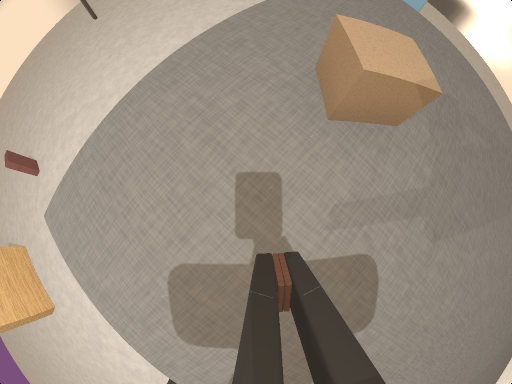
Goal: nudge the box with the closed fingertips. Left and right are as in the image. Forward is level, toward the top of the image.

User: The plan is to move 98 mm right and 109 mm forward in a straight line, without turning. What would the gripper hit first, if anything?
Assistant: The box
